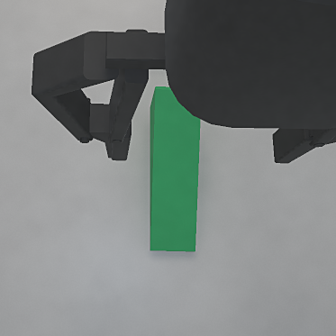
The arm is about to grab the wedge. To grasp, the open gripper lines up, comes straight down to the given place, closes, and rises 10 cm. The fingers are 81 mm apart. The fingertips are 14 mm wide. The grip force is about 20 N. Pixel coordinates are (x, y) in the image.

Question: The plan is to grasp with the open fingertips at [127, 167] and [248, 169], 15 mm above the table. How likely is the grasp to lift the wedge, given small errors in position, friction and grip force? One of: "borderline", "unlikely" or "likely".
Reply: likely
